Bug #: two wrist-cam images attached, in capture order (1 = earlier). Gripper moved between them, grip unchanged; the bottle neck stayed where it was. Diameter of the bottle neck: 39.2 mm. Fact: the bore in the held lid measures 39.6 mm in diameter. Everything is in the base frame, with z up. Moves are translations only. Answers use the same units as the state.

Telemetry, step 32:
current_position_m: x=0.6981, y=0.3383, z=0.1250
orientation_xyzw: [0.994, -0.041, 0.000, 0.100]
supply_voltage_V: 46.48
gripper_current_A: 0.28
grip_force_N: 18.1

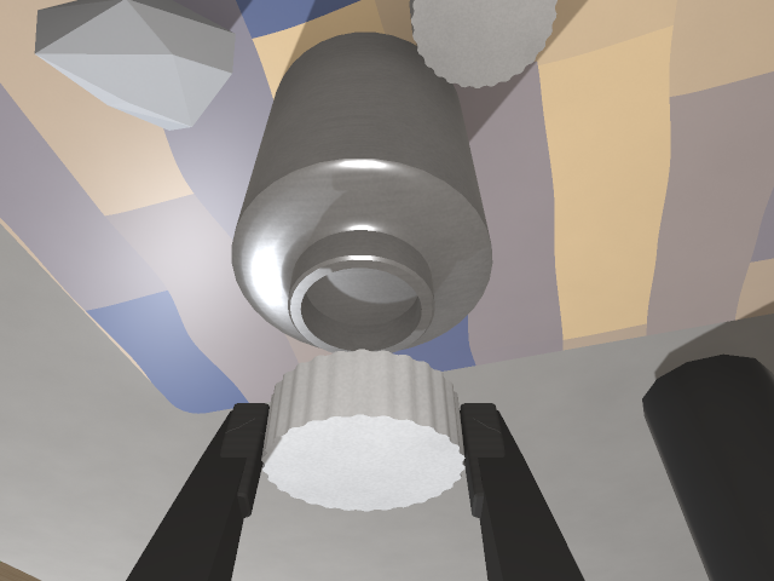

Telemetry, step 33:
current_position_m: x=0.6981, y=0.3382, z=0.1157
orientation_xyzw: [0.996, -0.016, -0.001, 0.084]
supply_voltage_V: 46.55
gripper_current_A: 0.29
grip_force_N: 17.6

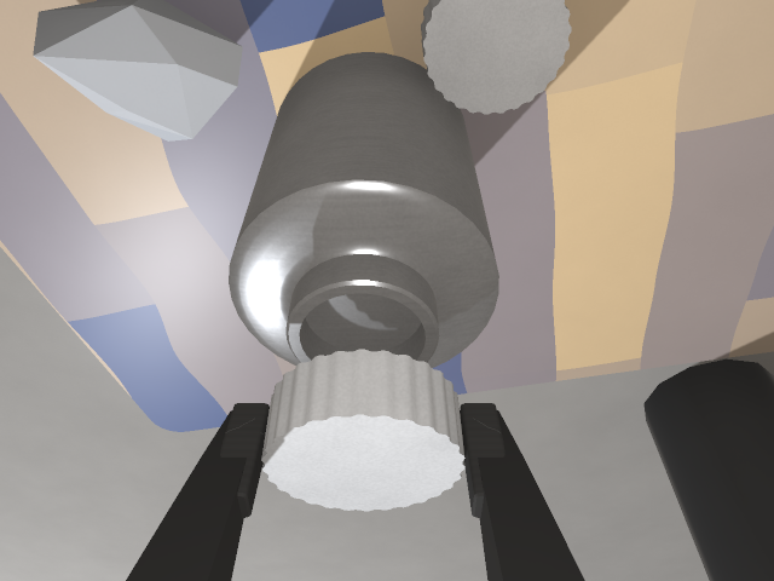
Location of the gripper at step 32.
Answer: x=0.6981, y=0.3383, z=0.1250

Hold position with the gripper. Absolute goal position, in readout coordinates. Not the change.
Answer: x=0.6981, y=0.3382, z=0.1157

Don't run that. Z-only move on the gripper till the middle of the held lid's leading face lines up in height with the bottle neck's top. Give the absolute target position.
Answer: x=0.6981, y=0.3382, z=0.1005
